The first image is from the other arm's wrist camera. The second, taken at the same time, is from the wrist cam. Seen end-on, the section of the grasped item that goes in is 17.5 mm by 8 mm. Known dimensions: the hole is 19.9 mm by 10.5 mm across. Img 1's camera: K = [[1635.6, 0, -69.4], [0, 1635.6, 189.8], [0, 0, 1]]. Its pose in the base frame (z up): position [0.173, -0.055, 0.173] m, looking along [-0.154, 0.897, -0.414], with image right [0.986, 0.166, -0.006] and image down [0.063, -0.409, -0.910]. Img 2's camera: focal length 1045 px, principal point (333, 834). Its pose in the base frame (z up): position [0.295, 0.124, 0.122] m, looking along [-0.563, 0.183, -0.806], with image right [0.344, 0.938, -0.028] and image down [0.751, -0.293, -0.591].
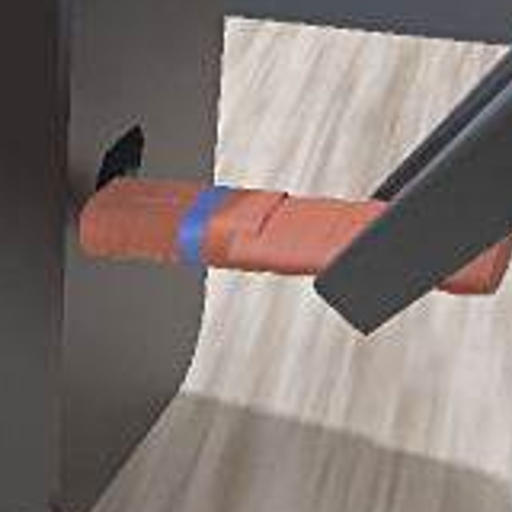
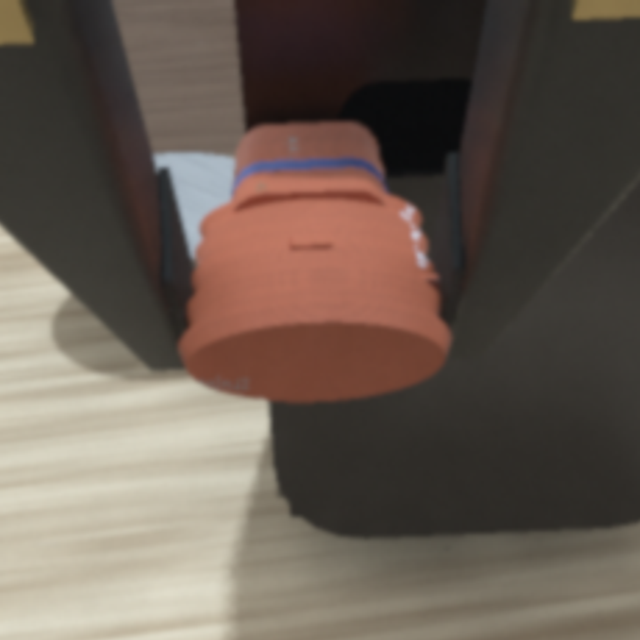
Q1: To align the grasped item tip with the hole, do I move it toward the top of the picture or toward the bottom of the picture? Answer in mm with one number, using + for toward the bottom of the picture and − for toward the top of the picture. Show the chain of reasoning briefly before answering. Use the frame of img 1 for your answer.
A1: Tip at (101, 214), hole at (120, 168)
Gap along the axis ≈ 2.5 mm
Pushed straight in, it lands at (86, 211)
Its miss has a component of 49.5 px toward the bottom of the picture
Scale that way ≈ 6.51 px/mm
Offset = 49.5 / 6.51 = 7.6 mm
Final answer: -7.6
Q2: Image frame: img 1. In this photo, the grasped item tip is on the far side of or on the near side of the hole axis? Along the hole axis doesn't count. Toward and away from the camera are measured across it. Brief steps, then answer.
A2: Img 1: tip at (101, 214), hole at (120, 168)
Img 2: tip at (307, 160), hole at (416, 129)
Let g be the gap along the axis, d the offset away from img 1's camera, and s the offset downward in img 1
s ≈ 7.6 mm
In img 1 it looks -1.4 mm out along the axis: 0.95 g + 0.33 d - 0.01 s = -1.4
In img 2 it looks -13.6 mm across the axis (right is positive): 0.76 d - 0.65 s = -13.6
Solving: g = 2.6 mm, d = -11.4 mm
Final answer: Near side
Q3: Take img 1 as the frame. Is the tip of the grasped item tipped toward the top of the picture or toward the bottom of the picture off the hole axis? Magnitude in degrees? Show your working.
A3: Tip at (101, 214)
50 mm back along its center line: (443, 248)
If it were straight, that would be at (440, 286)
The difference has a component of 37.5 px toward the top of the picture
At about 7.34 px/mm, that's 37.5 / 7.34 = 5.1 mm
Its tail end leans asin(5.1 / 50) = 6° that way, so its tip points toward the bottom of the picture
Final answer: Down, 6°
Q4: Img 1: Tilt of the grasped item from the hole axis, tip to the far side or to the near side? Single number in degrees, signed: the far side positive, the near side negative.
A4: +3
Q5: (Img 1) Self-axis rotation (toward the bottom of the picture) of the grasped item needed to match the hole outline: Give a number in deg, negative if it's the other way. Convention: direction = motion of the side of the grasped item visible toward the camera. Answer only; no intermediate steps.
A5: 0
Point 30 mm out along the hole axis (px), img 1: (308, 204)
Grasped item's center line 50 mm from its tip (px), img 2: (314, 324)
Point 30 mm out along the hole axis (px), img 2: (439, 245)
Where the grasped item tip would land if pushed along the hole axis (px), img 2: (307, 151)
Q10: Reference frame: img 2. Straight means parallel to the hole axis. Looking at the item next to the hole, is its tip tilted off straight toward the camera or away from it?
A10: Its tip is tilted off away from the camera.
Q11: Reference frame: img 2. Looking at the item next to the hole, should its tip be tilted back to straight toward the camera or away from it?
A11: Its tip should be tilted back toward the camera.
